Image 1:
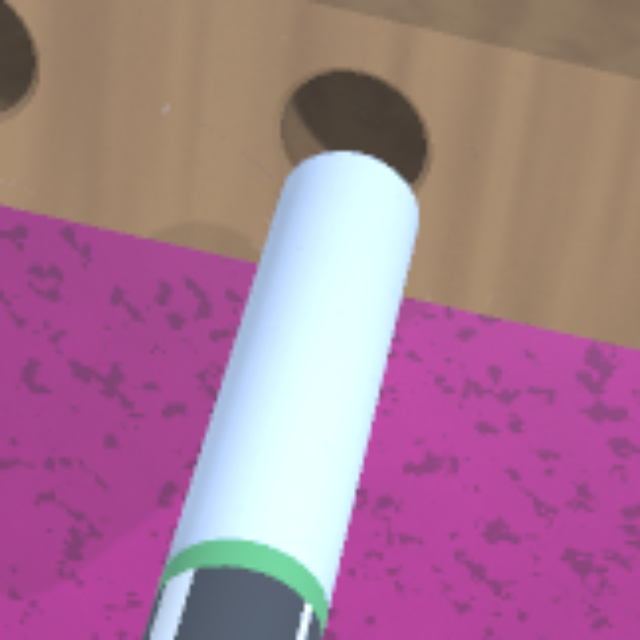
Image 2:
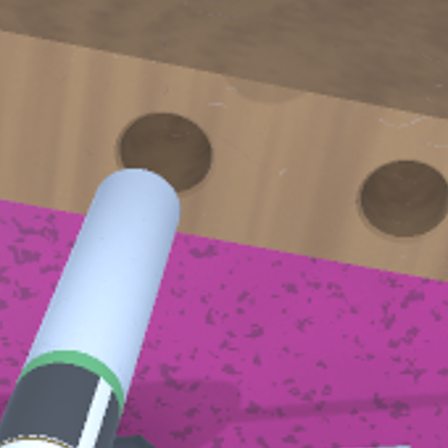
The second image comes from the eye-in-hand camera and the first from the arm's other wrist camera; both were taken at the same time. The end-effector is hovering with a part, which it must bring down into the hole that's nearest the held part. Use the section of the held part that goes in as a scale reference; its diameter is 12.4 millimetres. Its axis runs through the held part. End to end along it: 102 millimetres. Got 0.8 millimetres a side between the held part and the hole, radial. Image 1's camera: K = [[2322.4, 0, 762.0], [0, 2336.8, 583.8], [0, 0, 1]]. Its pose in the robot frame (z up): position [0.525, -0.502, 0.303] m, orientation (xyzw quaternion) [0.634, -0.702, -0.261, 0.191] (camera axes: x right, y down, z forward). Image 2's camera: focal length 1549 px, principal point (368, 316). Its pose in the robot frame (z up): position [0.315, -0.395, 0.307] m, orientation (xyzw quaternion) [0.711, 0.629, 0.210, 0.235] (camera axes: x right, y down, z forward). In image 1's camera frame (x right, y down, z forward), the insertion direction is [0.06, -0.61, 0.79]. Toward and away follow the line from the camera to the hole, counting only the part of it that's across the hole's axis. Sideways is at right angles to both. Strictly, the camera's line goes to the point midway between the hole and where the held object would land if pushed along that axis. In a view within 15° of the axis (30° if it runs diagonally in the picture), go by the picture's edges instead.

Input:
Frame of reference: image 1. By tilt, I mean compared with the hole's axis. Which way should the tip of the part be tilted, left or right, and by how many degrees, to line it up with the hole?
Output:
Right, 4.5 degrees
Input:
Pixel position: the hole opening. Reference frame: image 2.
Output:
(165, 156)
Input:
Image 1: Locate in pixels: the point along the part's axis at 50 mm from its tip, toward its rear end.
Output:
(245, 595)
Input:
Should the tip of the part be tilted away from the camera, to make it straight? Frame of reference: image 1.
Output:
Yes
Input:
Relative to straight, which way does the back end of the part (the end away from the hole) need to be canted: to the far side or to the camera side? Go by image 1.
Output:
Camera side
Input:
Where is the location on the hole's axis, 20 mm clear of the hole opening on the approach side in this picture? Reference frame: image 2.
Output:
(150, 229)
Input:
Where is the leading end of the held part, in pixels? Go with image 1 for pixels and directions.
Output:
(351, 203)
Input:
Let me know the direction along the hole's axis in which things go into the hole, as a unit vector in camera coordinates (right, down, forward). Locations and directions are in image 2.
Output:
[0.00, -0.60, 0.80]
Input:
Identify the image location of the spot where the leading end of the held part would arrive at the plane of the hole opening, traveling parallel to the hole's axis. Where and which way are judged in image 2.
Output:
(148, 159)
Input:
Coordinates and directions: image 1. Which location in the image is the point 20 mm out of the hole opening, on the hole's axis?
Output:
(305, 248)
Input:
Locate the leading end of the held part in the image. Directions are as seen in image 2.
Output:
(138, 204)
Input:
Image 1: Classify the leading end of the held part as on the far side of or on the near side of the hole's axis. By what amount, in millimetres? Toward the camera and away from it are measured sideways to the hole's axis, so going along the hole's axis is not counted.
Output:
Near side, 1.6 mm
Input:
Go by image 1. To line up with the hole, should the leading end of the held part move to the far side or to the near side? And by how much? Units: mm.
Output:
Far side, 1.6 mm
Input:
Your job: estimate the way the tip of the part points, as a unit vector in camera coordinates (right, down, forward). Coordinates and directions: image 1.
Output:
[0.03, -0.70, 0.71]
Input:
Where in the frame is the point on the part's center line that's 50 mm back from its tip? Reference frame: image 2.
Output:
(71, 393)
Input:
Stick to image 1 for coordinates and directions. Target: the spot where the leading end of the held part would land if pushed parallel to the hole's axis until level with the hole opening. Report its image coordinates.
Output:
(379, 138)
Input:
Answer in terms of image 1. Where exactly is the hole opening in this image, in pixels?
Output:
(351, 143)
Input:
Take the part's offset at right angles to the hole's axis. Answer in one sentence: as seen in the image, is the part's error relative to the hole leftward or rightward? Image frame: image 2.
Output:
Its error is leftward.
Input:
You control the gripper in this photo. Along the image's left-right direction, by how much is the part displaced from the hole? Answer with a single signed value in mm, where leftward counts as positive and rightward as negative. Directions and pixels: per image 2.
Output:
+2.4 mm
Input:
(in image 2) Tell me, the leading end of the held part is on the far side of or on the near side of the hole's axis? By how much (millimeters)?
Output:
Far side, 1.2 mm
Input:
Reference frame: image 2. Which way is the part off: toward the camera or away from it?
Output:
Away from the camera, 1.2 mm.
